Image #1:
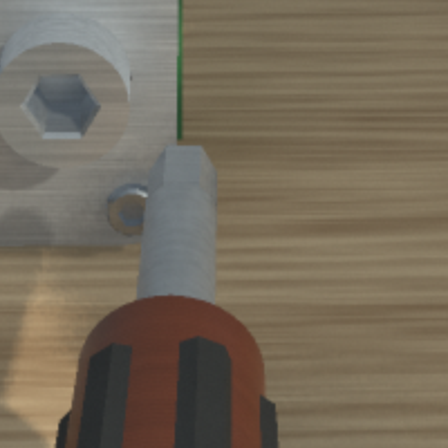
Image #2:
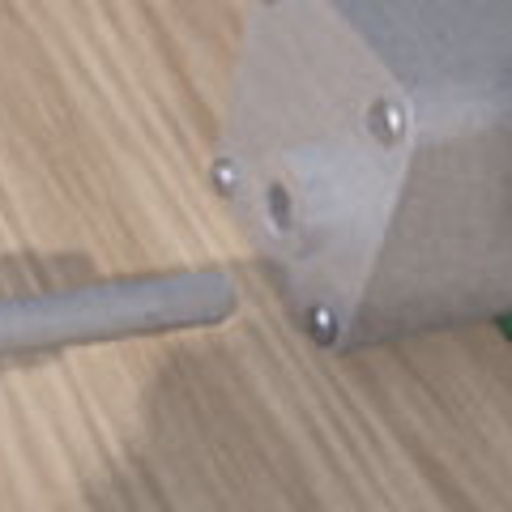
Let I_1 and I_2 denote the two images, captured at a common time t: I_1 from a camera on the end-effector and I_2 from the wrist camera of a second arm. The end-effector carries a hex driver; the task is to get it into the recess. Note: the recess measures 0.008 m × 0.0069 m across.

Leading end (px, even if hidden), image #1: x=183, y=170
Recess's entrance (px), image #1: x=60, y=106
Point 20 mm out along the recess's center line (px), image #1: x=51, y=189
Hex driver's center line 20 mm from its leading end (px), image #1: x=177, y=263
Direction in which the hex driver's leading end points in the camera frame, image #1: [0.04, -0.50, 0.87]
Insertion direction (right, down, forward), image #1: [-0.01, -0.51, 0.86]
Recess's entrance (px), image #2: x=276, y=207
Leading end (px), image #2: x=223, y=296
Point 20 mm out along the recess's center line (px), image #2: x=147, y=230
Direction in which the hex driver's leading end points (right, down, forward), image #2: [0.95, -0.10, 0.31]
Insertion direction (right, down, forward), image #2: [0.93, -0.14, 0.33]
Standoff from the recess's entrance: 14.8 mm
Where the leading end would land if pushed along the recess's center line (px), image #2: x=320, y=276
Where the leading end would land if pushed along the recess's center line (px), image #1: x=180, y=110
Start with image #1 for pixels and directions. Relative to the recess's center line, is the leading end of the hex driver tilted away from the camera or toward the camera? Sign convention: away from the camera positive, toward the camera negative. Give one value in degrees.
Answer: +0.9
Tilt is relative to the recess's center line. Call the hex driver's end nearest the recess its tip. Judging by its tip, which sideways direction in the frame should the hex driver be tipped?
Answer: Left
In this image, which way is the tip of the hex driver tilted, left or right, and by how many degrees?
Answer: Right, 2.8 degrees
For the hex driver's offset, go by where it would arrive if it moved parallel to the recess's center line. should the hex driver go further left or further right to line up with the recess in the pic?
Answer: further left
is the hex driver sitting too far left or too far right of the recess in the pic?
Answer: too far right
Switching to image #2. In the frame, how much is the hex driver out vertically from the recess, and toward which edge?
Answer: 10.5 mm, toward the bottom edge
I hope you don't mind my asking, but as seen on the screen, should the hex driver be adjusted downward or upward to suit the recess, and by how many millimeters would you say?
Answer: Upward, 10.5 mm
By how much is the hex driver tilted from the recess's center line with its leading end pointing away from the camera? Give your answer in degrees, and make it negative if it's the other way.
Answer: -1.1
